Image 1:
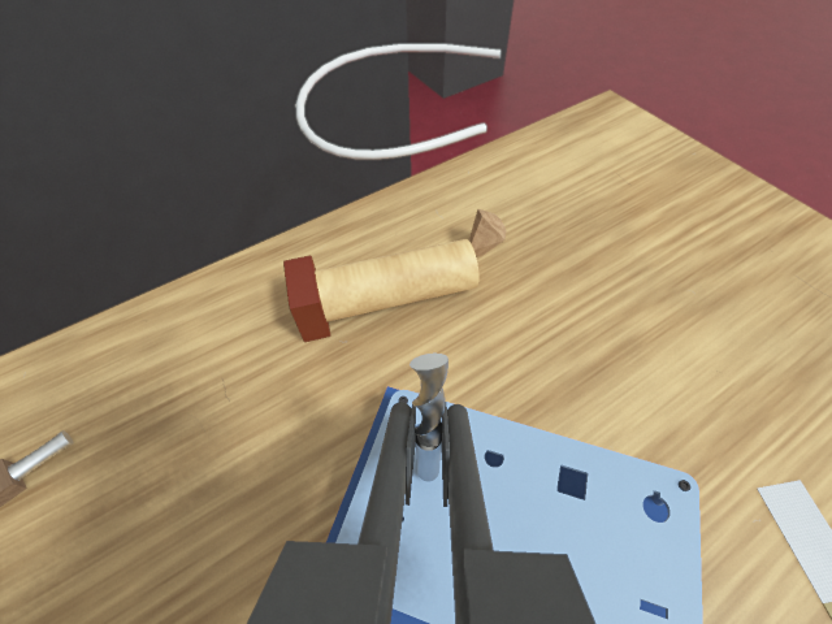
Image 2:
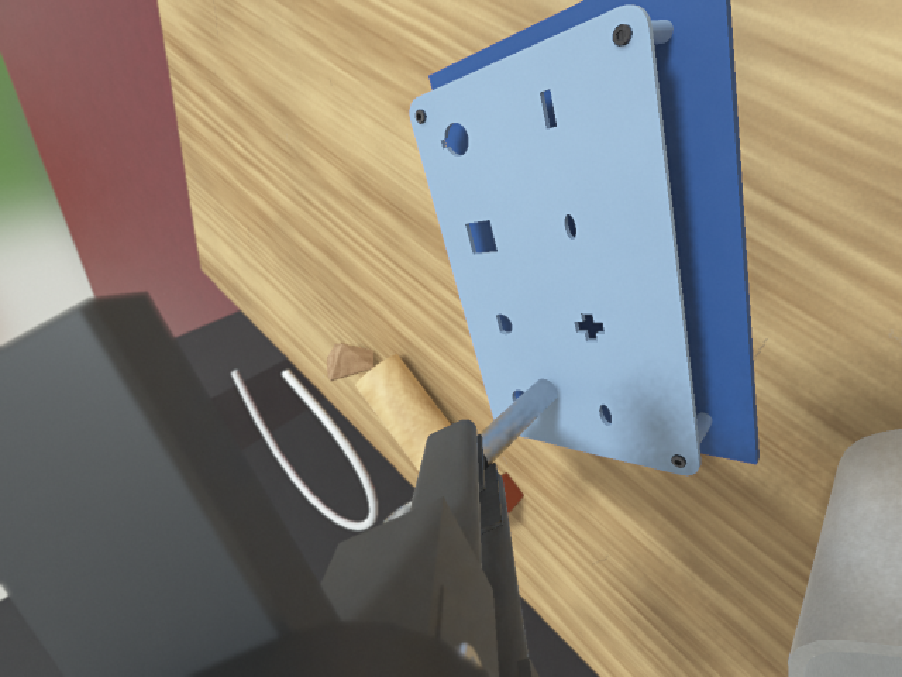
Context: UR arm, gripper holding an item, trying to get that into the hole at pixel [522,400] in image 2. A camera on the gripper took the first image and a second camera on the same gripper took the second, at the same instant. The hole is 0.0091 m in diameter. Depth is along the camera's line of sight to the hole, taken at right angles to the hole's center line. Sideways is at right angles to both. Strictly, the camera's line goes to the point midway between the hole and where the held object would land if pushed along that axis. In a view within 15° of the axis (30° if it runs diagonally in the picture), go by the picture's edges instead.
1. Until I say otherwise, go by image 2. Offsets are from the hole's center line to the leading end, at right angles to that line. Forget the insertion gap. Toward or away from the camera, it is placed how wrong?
Too much toward the camera
